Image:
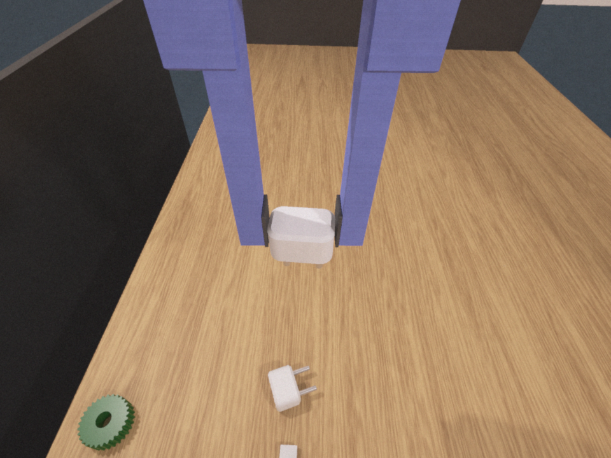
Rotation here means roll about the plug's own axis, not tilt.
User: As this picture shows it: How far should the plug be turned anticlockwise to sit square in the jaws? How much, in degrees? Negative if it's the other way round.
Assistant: +5.7
